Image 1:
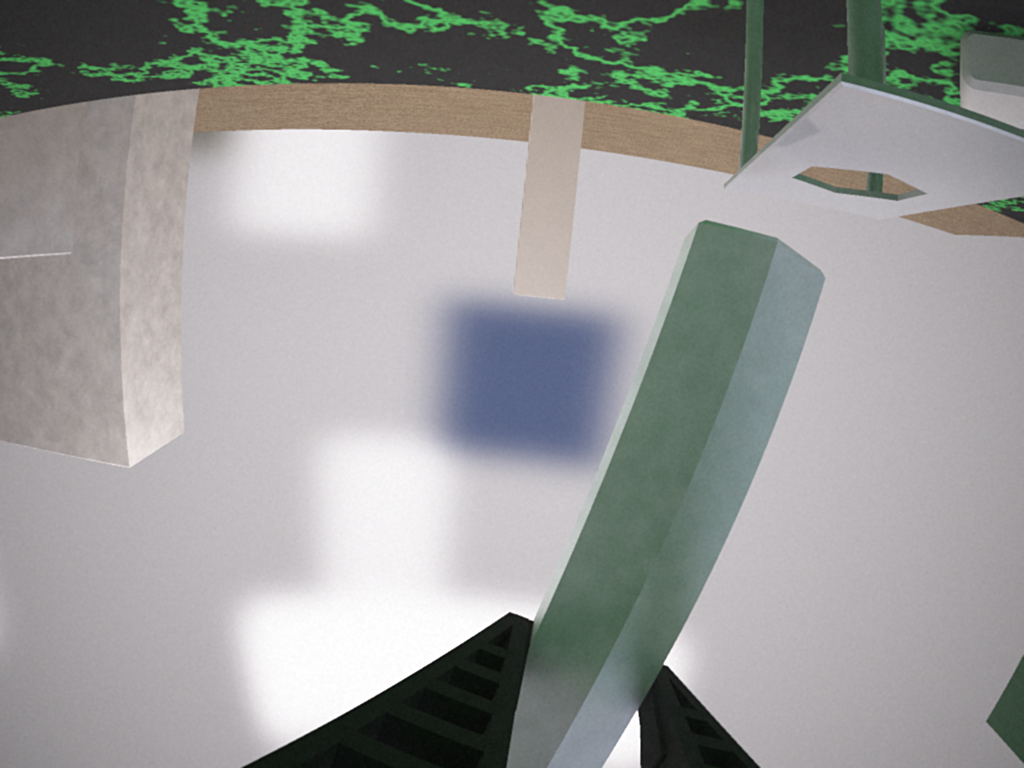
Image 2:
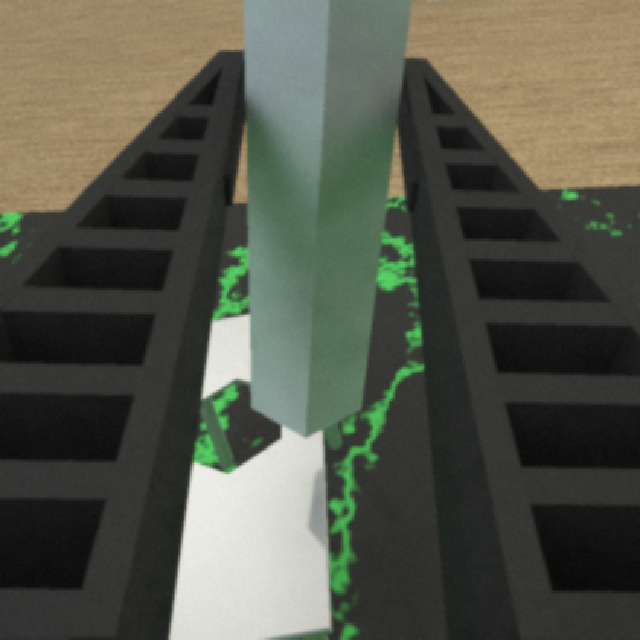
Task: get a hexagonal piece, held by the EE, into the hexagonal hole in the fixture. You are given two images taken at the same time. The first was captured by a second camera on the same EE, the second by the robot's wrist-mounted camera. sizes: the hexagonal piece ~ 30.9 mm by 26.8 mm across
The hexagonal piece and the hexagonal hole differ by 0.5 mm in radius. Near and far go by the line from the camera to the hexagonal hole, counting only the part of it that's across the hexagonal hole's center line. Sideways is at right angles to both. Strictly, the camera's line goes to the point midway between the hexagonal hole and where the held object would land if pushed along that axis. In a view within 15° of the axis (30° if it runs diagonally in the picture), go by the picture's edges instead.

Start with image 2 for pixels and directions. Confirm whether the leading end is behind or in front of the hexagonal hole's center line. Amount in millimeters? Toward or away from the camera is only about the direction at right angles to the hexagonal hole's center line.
15.7 mm in front
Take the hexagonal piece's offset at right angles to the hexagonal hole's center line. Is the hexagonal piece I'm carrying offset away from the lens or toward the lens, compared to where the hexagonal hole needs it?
It's offset toward the lens.
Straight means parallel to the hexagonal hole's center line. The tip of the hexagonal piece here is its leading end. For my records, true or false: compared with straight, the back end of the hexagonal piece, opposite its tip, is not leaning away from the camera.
True
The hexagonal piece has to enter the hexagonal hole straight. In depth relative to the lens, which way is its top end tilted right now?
Toward the lens
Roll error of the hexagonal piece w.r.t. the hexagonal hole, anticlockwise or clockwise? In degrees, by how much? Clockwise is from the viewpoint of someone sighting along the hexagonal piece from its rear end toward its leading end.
3.2° clockwise
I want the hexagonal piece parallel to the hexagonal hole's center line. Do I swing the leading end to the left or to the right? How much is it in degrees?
9.9° right
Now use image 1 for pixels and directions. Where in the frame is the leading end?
(754, 250)
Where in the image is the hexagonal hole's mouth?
(858, 184)
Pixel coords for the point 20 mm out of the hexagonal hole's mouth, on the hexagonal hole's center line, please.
(849, 273)
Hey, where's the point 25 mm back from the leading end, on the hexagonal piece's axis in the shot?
(713, 368)
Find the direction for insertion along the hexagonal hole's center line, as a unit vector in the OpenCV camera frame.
[0.10, -0.97, -0.22]
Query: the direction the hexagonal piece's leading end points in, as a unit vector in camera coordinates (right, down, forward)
[0.35, -0.93, -0.10]
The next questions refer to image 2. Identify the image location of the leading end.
(307, 383)
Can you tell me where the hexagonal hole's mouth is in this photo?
(232, 423)
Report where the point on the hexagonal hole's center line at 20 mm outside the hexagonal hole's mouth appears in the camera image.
(214, 371)
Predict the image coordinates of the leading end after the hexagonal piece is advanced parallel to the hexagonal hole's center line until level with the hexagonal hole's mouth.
(321, 436)
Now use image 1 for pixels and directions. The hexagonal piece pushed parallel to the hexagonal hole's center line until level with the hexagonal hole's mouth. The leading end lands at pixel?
(763, 155)
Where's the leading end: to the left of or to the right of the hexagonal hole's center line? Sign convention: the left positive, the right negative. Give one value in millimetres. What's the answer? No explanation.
21.0
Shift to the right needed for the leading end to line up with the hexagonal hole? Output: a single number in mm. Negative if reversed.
21.0
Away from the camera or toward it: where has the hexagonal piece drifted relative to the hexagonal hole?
Toward it
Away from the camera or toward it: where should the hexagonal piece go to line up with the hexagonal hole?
Away from it
